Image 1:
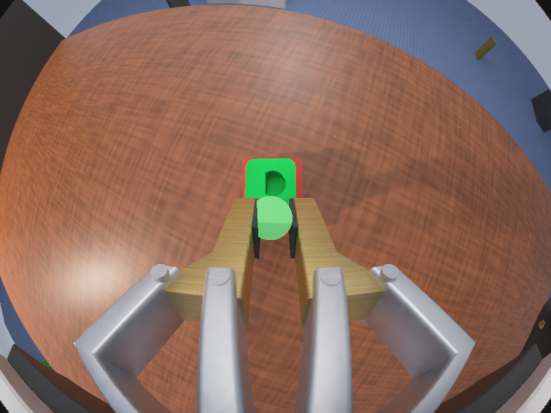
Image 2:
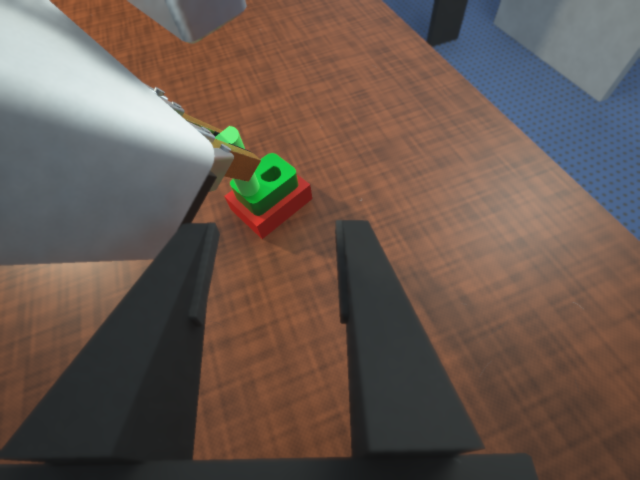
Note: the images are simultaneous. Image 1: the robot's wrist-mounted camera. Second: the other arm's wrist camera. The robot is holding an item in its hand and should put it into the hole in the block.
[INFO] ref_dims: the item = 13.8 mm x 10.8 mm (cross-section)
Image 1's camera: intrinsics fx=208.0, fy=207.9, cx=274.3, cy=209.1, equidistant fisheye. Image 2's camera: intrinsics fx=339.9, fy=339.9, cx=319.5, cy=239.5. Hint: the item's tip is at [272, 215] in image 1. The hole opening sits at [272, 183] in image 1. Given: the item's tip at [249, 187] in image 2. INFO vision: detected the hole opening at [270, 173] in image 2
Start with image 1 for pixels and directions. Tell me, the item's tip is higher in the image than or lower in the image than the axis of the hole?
Lower

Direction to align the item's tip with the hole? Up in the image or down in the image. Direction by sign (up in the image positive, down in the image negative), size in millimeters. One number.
18

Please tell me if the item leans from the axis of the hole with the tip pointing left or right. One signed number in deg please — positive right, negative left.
-3

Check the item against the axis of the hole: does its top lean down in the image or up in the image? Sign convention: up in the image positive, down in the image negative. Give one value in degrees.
-3

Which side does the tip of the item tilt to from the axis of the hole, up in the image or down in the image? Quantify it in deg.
3 deg up
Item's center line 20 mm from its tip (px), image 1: [271, 216]
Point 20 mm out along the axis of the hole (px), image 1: [270, 174]
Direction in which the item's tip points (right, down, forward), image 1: [0.00, 0.01, 1.00]
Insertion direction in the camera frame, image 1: [0.05, 0.07, 1.00]
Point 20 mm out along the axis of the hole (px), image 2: [264, 151]
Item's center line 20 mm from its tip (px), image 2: [240, 167]
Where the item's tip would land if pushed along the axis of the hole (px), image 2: [249, 188]
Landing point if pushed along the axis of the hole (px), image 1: [272, 215]

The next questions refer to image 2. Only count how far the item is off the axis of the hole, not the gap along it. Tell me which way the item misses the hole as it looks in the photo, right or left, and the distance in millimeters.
Left, 16 millimeters
